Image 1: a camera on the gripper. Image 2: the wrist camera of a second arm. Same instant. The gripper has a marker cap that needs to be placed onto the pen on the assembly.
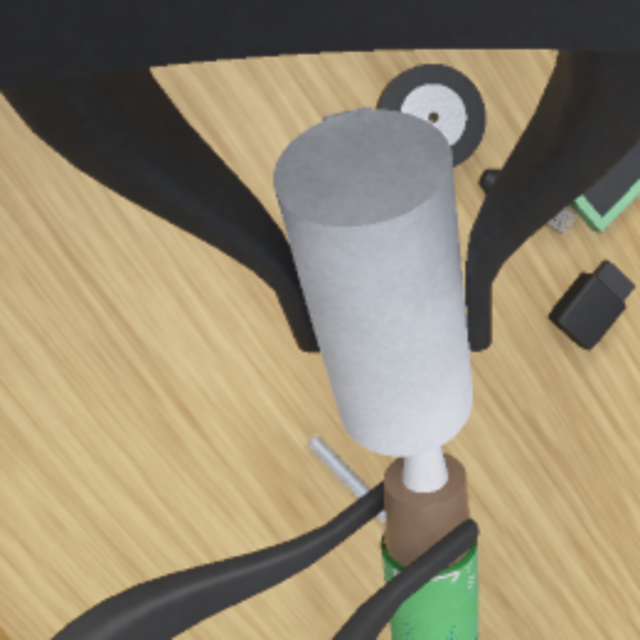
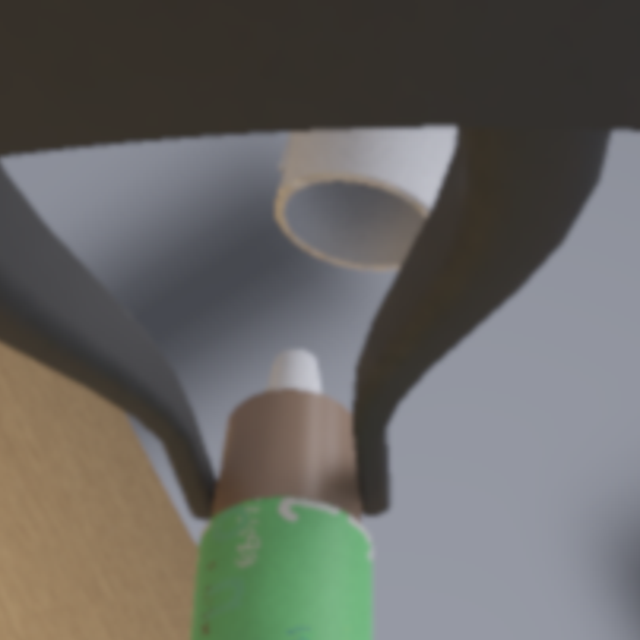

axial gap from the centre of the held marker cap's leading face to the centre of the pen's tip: 14.1 mm
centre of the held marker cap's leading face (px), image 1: (405, 400)

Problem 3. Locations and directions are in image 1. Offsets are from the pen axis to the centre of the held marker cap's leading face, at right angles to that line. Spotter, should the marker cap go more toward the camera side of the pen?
No

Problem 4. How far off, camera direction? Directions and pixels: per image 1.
10.3 mm too close to the camera.

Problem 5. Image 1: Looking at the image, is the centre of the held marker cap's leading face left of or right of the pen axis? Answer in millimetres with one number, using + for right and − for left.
-2.2
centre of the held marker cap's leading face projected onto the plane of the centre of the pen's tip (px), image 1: (410, 474)
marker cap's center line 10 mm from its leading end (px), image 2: (374, 159)

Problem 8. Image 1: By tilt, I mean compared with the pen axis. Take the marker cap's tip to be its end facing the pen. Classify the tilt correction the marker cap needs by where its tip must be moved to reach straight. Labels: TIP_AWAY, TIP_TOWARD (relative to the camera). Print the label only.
TIP_TOWARD
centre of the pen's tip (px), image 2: (295, 363)
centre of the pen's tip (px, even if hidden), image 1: (422, 430)
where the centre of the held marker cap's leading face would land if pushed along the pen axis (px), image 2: (355, 311)
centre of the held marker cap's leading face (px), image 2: (357, 225)
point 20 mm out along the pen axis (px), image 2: (303, 245)

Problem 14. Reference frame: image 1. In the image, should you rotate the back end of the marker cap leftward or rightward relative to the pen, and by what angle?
Rightward, 4°

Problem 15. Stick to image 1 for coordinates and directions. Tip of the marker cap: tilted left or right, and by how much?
Right by 4°
